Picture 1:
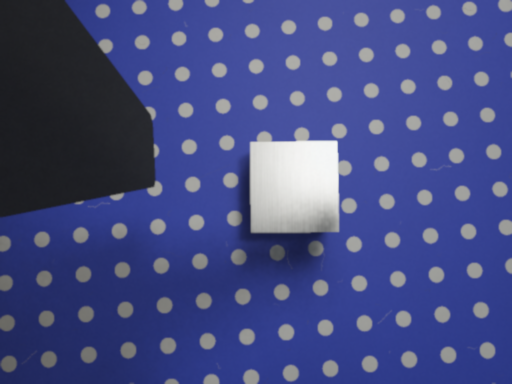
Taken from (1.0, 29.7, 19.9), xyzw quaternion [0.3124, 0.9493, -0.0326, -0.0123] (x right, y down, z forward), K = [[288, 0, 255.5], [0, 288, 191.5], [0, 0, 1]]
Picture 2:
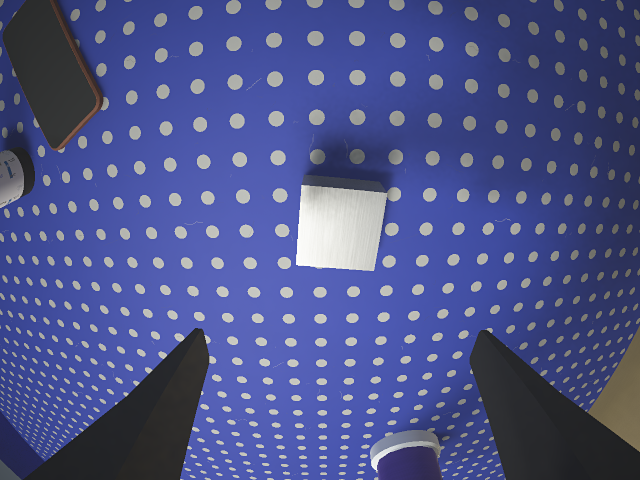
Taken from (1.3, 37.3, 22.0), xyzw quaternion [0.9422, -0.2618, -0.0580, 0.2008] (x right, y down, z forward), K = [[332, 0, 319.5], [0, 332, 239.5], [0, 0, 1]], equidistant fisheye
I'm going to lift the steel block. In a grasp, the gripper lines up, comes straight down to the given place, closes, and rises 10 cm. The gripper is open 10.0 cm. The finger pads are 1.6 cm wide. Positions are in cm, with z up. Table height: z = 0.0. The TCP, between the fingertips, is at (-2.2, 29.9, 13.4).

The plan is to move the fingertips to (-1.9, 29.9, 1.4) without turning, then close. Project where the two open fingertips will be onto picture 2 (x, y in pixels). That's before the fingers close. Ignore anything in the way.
(263, 221) and (410, 225)

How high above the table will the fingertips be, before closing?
1.4 cm

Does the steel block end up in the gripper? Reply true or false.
true

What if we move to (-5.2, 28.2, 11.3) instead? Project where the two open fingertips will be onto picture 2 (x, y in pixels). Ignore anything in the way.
(196, 359) and (408, 366)

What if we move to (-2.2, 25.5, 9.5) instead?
(284, 351) and (469, 347)

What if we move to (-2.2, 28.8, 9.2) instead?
(246, 302) and (449, 303)

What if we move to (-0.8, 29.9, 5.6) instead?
(266, 239) and (444, 243)

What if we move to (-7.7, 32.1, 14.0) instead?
(86, 355) and (322, 383)

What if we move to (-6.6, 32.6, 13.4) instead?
(96, 331) and (341, 352)

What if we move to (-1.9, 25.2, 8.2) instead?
(293, 335) and (466, 332)

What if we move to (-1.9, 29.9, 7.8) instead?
(242, 267) and (439, 270)
